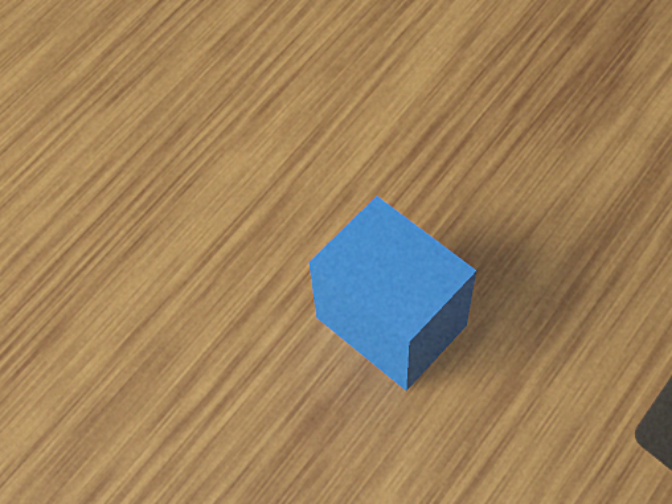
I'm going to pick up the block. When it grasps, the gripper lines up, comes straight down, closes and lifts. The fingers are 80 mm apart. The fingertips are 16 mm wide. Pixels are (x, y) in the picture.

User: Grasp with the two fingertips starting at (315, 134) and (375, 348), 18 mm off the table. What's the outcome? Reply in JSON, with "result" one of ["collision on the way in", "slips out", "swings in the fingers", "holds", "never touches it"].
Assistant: {"result": "collision on the way in"}
